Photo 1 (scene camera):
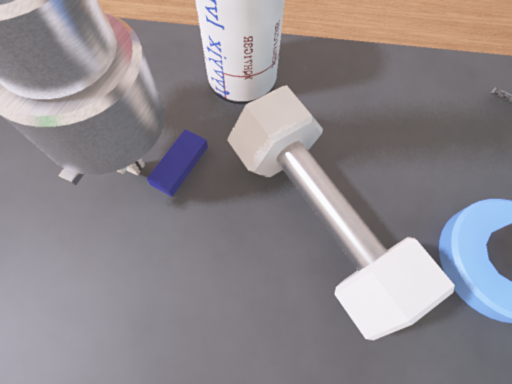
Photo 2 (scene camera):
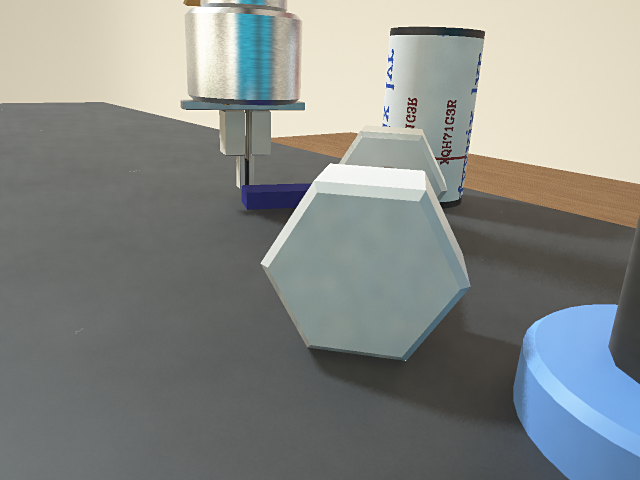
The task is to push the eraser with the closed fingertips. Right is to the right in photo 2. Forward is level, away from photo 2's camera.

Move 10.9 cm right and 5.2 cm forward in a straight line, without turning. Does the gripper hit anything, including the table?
Yes
